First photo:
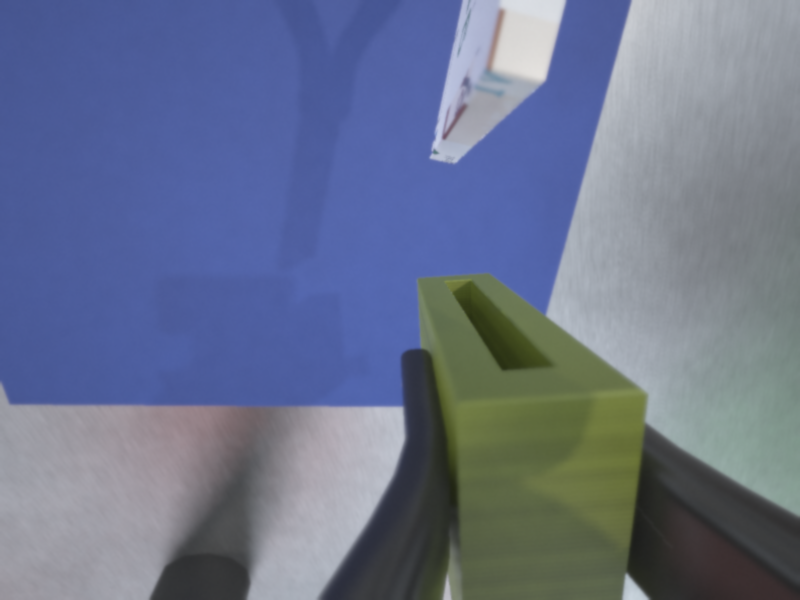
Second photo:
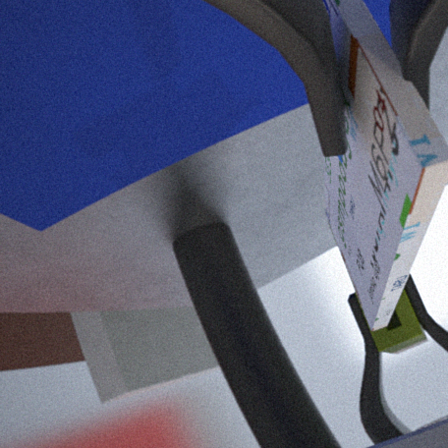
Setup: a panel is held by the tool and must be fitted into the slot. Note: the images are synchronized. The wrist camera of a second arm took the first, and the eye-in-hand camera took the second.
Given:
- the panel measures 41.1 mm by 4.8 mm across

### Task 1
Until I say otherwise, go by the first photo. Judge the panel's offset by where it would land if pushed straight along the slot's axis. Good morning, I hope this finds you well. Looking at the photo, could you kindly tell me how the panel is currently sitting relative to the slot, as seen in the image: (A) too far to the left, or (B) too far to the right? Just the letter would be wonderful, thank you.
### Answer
A
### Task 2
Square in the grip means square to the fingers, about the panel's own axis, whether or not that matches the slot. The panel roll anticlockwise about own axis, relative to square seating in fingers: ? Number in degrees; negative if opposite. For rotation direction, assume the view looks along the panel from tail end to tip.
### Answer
+15
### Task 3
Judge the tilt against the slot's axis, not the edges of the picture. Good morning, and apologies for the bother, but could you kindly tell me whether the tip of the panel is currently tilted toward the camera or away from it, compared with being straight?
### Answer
Toward
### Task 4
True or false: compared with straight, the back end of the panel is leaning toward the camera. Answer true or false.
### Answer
false
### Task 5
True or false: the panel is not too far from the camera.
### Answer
True
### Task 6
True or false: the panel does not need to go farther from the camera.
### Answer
False
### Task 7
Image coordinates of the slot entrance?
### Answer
[480, 308]
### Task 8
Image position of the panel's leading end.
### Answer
[463, 136]
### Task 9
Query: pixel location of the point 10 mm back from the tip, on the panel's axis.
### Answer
[481, 55]
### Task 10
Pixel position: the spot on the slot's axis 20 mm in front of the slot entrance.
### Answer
[479, 173]
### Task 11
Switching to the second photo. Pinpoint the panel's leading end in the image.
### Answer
[354, 267]
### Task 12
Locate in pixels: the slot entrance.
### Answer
[372, 275]
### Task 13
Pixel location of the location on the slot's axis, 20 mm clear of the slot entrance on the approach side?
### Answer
[362, 263]
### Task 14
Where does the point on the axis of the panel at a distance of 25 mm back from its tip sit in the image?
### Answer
[357, 233]
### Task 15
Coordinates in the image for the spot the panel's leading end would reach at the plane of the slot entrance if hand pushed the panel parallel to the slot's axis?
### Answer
[367, 282]
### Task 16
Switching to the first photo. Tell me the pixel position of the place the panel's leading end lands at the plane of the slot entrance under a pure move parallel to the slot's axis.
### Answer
[466, 312]
